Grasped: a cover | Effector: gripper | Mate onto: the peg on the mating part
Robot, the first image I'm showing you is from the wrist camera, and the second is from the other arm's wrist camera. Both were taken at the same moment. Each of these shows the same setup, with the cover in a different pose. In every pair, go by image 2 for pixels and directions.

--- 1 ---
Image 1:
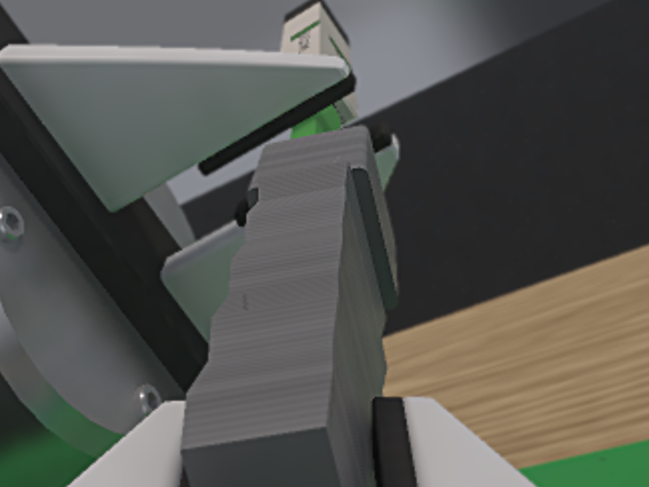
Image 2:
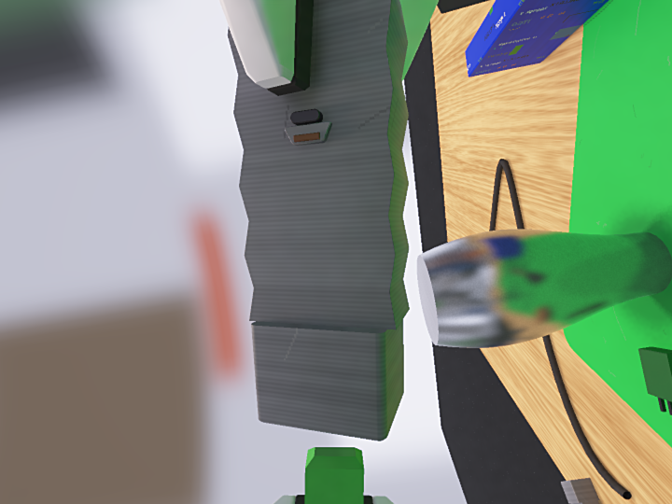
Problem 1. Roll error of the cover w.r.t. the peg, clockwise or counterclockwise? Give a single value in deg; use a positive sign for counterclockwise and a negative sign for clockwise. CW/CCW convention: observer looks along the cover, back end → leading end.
-20

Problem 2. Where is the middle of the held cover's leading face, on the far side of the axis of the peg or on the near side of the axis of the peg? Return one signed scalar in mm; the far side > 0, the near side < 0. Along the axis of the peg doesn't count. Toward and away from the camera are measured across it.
+1.8

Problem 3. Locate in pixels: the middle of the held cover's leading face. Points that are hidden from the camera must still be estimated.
(335,405)

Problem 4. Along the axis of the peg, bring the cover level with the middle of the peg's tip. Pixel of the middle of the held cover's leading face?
(335,444)

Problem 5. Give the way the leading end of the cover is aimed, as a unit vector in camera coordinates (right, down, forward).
[0.03, 0.99, 0.15]

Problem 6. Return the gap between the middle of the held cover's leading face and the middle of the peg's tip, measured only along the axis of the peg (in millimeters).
5.6 mm

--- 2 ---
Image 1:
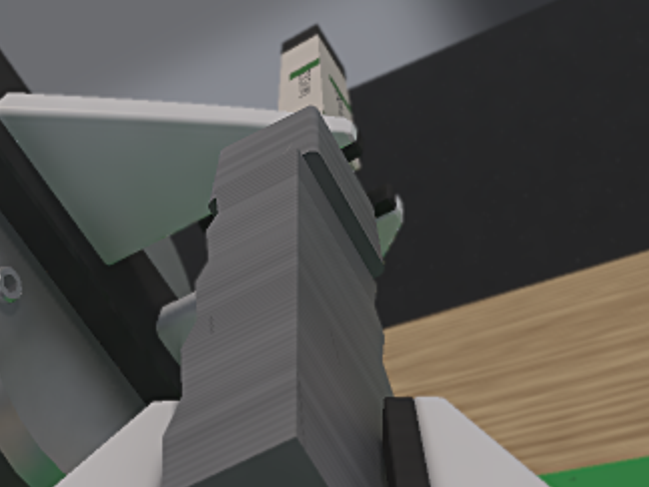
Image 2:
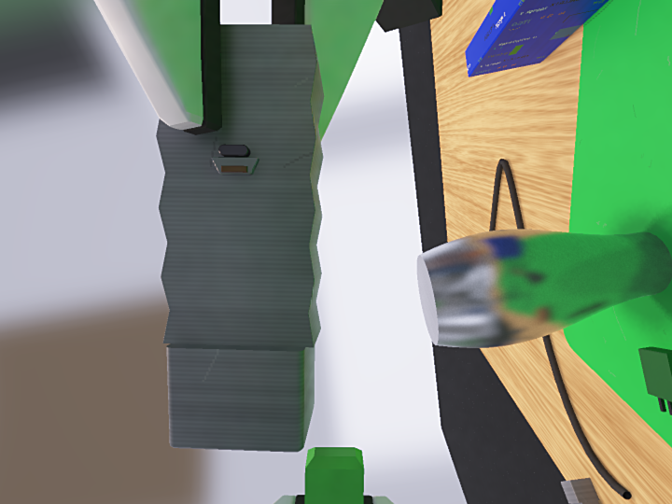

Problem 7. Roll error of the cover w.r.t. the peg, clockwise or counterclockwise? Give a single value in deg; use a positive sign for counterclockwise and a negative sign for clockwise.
-3

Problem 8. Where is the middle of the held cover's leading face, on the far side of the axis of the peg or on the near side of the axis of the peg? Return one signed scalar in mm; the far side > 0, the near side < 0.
+4.6

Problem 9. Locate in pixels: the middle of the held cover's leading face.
(250,424)

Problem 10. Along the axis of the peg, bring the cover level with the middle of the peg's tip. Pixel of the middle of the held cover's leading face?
(250,438)

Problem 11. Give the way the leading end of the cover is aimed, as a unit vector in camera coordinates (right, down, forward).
[-0.02, 0.99, 0.10]

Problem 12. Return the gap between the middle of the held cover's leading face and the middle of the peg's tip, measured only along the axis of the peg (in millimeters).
2.1 mm

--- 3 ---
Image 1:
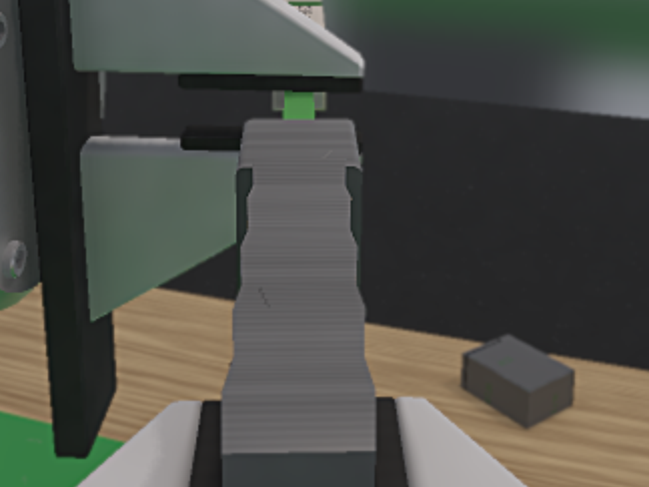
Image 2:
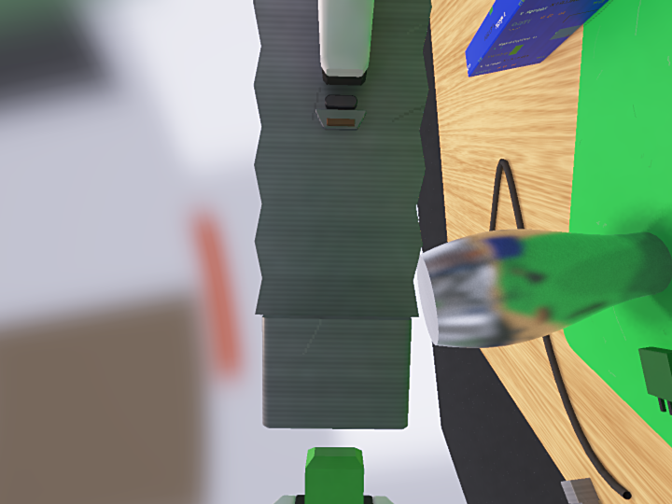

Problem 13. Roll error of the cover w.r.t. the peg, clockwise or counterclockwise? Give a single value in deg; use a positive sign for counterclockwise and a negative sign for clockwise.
0

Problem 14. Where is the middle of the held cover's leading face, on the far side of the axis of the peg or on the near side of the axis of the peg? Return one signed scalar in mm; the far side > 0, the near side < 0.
0.0

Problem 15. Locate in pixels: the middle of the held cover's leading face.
(335,403)

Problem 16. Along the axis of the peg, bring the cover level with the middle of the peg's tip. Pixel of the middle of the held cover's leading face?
(335,451)

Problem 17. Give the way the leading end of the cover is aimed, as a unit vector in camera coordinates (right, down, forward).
[-0.02, 0.99, 0.10]

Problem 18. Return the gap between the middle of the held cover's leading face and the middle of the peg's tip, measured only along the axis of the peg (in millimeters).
6.7 mm

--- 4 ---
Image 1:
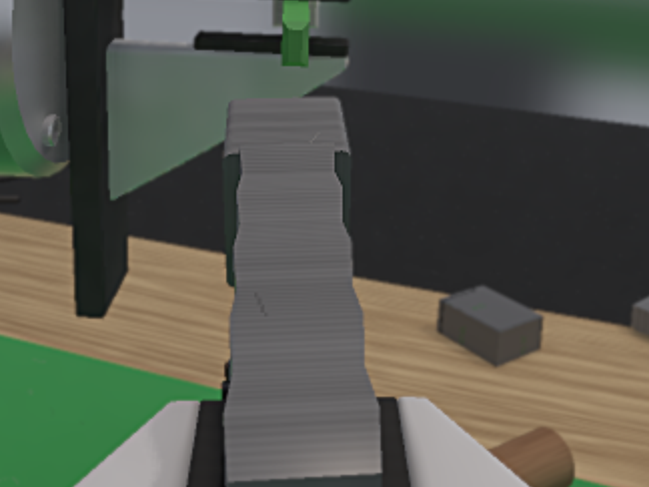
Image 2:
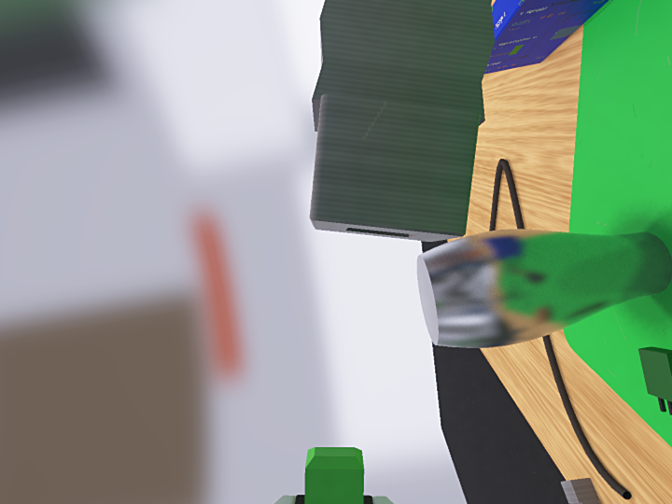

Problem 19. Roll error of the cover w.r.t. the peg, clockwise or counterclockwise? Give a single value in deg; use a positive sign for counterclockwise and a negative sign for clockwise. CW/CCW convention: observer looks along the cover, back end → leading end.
+2

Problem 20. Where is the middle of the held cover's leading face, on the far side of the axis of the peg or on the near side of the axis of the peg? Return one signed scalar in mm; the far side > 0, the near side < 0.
-0.8

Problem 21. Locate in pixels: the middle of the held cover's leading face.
(379,232)

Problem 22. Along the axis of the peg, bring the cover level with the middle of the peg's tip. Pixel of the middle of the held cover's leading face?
(373,456)

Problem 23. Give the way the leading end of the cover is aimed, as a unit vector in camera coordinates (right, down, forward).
[-0.10, 0.99, 0.06]

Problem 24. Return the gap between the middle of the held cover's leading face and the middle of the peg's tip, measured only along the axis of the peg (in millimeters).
29.5 mm

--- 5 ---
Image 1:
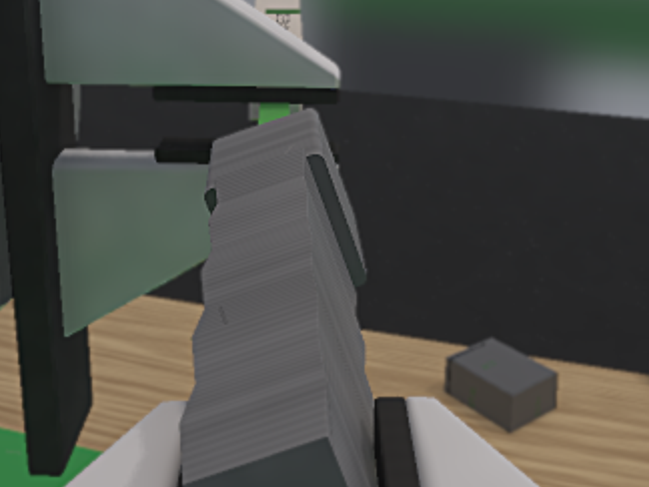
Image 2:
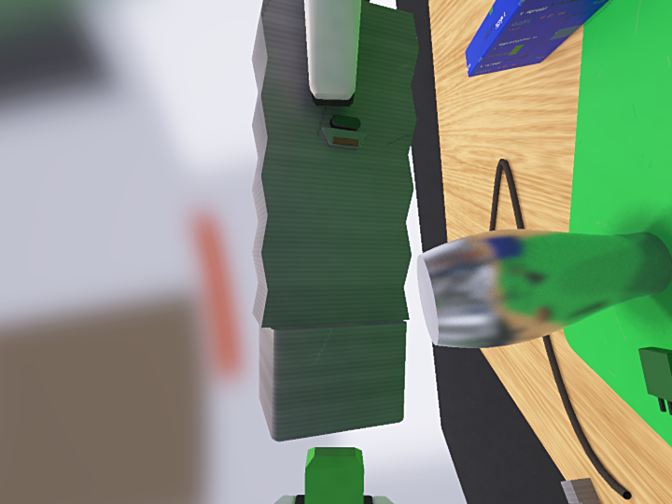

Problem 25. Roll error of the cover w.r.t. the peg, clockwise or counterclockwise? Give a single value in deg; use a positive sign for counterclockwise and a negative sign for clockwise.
+19

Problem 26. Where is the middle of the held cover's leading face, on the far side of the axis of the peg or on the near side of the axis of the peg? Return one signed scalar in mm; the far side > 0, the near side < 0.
+1.5

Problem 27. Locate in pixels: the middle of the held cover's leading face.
(327,409)

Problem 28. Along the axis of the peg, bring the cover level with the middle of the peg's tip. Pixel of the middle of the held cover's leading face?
(326,445)

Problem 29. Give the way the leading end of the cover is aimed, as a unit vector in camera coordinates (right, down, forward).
[-0.02, 1.00, 0.08]

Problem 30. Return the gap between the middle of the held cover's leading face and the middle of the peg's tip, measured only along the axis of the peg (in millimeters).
5.3 mm

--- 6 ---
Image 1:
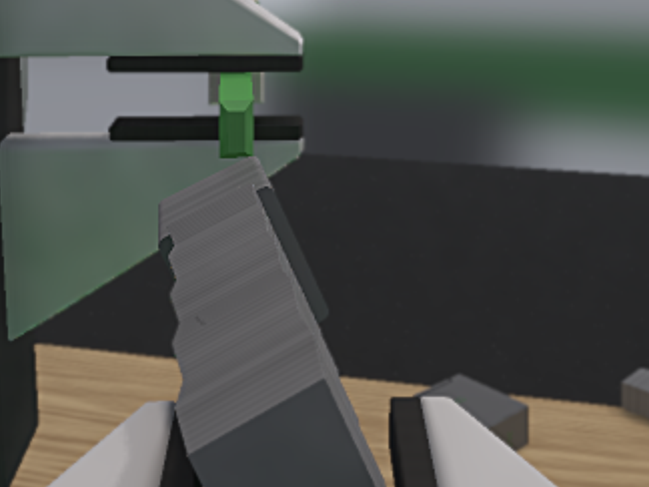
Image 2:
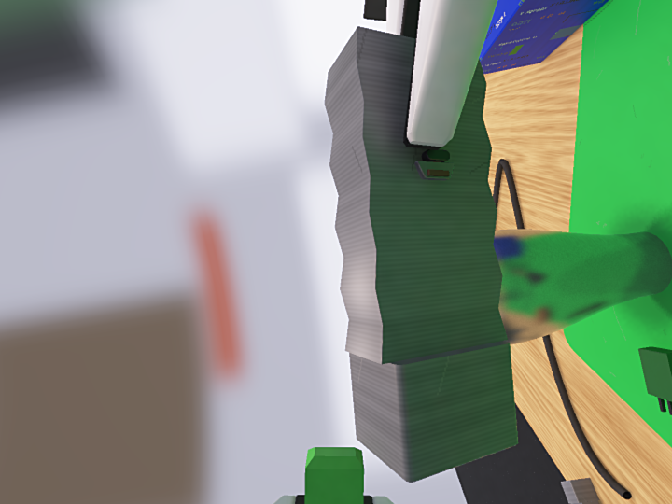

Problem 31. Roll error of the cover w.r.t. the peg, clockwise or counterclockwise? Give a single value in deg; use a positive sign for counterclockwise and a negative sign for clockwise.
+23

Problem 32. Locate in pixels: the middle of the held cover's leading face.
(433,441)

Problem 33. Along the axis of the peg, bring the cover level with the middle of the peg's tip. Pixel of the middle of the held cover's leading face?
(432,454)

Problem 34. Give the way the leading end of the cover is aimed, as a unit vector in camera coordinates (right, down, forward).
[0.08, 1.00, 0.00]

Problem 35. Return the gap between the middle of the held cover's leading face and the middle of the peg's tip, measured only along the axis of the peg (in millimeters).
1.8 mm
